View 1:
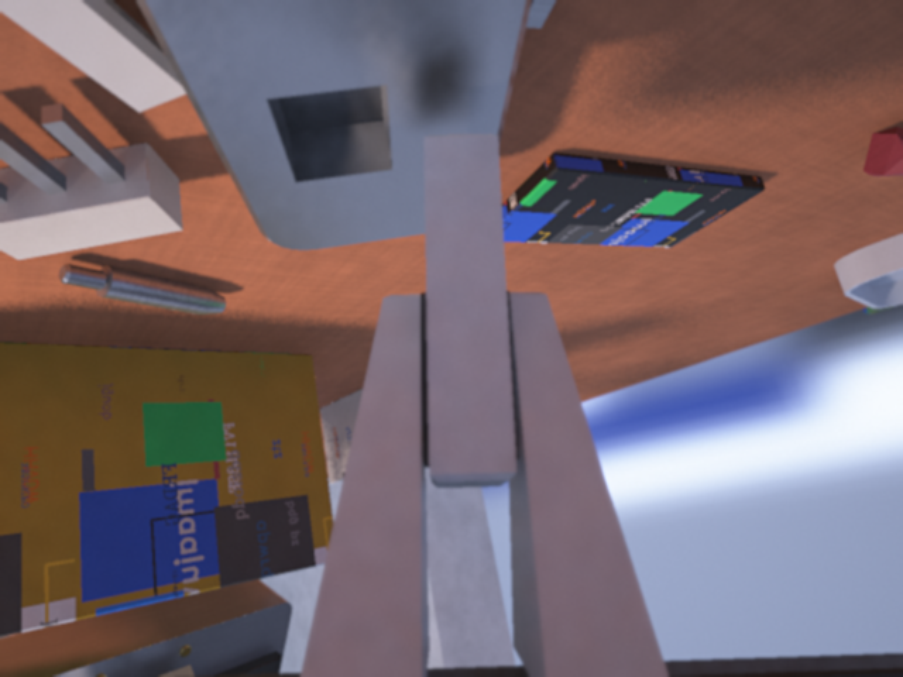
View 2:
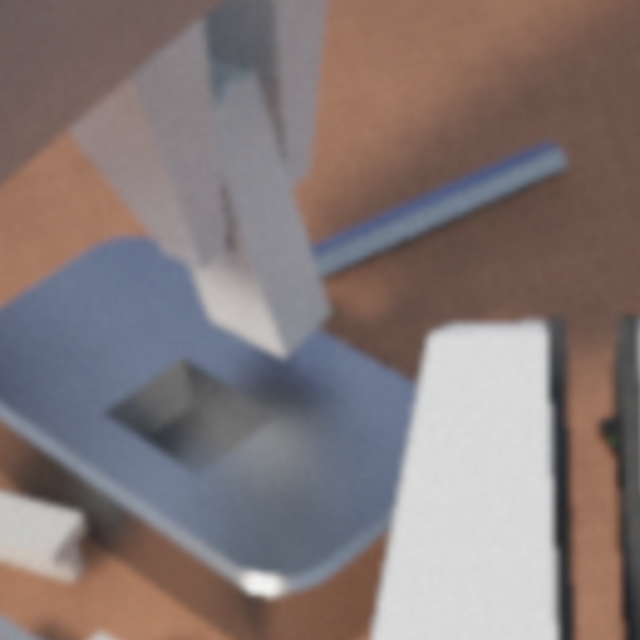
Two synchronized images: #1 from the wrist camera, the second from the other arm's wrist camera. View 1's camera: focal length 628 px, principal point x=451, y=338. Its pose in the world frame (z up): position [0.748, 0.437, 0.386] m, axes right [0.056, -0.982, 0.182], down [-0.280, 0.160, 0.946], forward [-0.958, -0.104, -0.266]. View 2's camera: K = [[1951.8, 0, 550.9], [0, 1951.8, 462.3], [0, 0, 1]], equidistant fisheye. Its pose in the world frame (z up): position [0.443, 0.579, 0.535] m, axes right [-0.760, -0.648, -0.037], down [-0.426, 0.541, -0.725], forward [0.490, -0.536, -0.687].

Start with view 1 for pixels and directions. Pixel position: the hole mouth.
x=336, y=138
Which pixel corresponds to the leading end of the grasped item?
x=459, y=162
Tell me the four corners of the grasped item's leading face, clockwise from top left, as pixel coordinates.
x=429, y=135, x=491, y=134, x=485, y=185, x=431, y=186
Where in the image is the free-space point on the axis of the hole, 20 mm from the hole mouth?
x=353, y=243
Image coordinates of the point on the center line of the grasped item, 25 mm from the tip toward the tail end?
x=464, y=297
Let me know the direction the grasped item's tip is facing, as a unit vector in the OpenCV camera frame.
[-0.03, -0.96, 0.28]
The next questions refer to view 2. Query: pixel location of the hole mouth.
x=190, y=414
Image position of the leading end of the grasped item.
x=271, y=319
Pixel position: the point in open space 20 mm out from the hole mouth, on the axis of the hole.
x=170, y=322
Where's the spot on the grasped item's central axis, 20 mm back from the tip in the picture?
x=242, y=236
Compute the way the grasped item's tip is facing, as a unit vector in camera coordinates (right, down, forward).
[0.14, 0.63, 0.76]
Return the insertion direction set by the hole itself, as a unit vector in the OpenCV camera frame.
[0.04, 0.73, 0.69]
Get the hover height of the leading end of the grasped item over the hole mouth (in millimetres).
7.5
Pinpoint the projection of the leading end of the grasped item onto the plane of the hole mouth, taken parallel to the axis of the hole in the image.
x=277, y=353
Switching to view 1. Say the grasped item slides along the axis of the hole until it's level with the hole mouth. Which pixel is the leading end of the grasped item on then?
x=451, y=125
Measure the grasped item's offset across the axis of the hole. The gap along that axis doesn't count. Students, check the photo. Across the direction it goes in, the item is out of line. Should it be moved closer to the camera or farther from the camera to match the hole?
Closer
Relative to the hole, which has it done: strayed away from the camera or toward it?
away
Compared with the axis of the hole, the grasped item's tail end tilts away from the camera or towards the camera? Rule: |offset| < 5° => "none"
none
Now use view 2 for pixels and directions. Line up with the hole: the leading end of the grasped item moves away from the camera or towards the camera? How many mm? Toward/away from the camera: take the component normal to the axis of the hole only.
11.5 mm towards
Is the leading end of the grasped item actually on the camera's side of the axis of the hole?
No
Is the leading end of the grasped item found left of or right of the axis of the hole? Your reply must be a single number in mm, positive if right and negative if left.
16.7
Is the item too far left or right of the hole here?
right
